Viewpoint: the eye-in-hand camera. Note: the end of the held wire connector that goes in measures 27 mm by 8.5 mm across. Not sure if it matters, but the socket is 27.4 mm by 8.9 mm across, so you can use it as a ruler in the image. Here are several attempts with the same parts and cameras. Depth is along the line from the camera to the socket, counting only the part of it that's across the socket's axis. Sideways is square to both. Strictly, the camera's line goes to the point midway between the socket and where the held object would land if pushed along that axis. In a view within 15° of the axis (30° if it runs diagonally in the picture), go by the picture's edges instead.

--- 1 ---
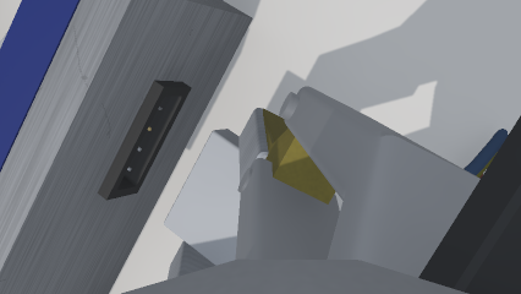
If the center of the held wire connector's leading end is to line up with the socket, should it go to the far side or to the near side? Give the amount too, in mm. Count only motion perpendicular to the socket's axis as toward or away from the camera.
0.0 mm
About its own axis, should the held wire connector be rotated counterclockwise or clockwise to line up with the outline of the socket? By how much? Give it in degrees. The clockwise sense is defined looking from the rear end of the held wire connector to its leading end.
0°
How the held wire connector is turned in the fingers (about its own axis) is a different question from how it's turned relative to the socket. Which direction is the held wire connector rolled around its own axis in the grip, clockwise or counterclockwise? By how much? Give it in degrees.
0°

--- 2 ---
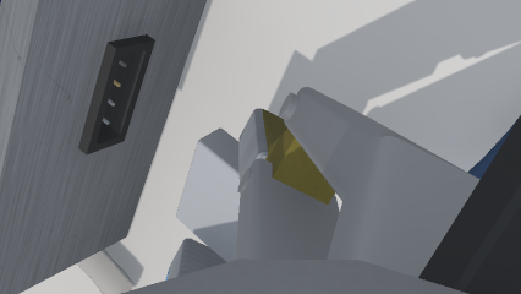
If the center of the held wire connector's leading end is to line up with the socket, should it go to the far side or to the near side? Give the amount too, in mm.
Near side, 3.4 mm
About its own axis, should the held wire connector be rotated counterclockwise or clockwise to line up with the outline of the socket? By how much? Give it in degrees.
Clockwise, 9°
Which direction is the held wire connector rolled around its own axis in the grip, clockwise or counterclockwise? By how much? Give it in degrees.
Counterclockwise, 26°

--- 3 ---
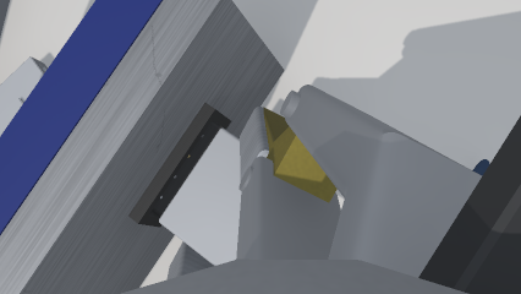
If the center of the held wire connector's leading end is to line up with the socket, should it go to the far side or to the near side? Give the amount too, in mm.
Far side, 0.2 mm
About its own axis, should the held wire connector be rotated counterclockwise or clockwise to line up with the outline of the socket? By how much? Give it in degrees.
0°
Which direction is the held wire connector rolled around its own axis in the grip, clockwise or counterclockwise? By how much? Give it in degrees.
Clockwise, 16°

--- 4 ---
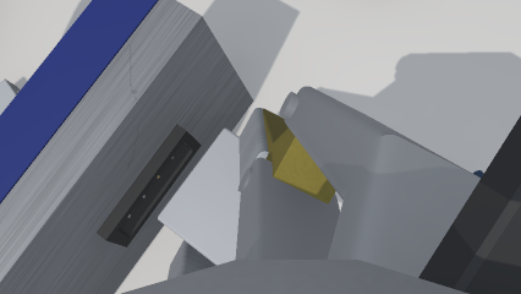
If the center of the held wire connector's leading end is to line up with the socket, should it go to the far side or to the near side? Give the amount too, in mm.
Far side, 4.2 mm
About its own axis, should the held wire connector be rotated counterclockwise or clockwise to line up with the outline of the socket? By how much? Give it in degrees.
Counterclockwise, 2°
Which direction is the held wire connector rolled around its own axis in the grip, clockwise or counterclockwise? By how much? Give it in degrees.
Clockwise, 24°

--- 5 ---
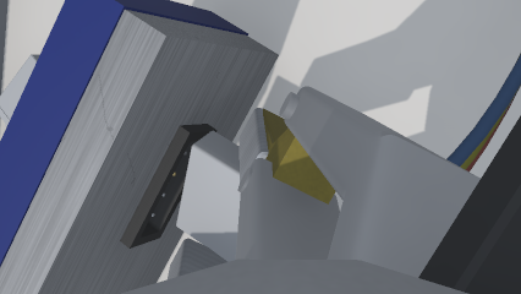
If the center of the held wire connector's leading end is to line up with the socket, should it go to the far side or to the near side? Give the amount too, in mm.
Near side, 0.9 mm
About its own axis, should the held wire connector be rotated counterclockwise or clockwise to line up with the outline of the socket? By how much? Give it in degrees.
Clockwise, 26°
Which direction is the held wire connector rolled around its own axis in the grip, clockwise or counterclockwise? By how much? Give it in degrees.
Counterclockwise, 26°

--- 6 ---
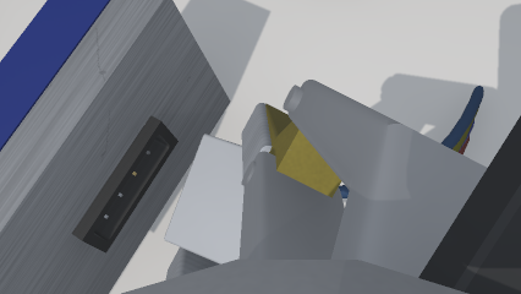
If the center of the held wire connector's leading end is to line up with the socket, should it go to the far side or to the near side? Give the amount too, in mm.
Near side, 6.9 mm
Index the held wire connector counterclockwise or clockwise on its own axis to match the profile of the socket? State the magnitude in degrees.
Clockwise, 9°
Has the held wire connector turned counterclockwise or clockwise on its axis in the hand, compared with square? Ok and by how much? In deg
Clockwise, 16°

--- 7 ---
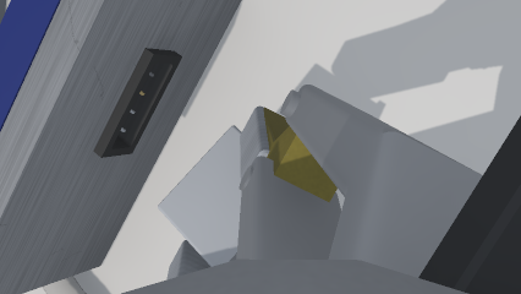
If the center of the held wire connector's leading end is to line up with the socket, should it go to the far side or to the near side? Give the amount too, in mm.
Far side, 7.0 mm
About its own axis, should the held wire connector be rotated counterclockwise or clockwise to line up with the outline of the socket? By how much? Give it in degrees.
Counterclockwise, 22°
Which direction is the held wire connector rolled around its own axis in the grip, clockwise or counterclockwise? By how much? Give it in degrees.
Clockwise, 20°
